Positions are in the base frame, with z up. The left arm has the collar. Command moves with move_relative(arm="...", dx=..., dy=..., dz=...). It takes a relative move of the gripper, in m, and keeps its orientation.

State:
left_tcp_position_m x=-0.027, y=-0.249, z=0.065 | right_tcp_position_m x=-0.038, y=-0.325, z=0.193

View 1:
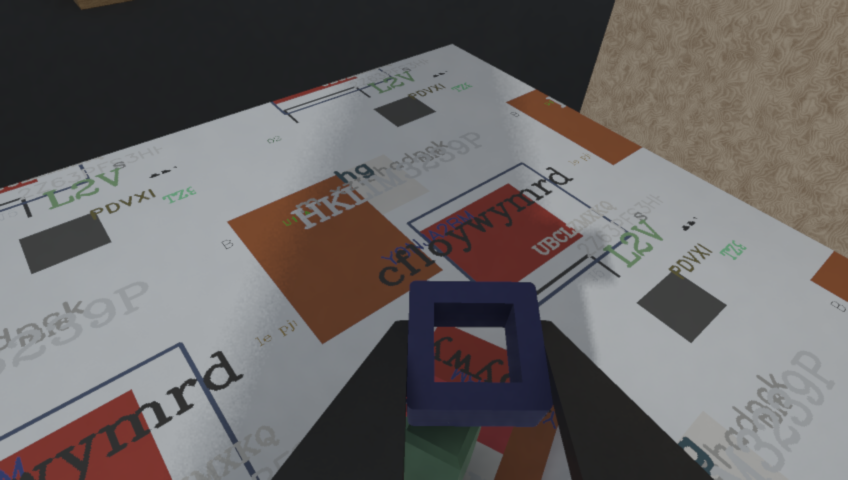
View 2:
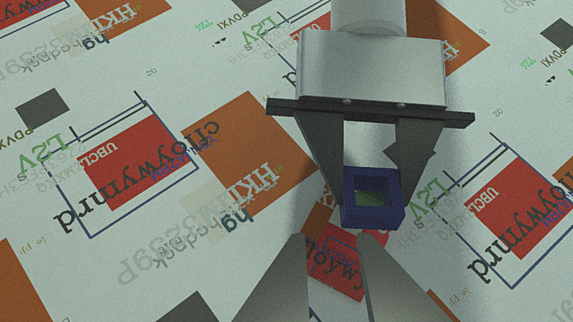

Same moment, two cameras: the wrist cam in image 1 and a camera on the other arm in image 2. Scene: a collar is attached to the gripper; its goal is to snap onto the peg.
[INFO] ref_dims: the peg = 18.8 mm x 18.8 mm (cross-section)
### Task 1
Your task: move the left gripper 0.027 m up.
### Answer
move_relative(arm="left", dx=0.000, dy=0.000, dz=0.027)
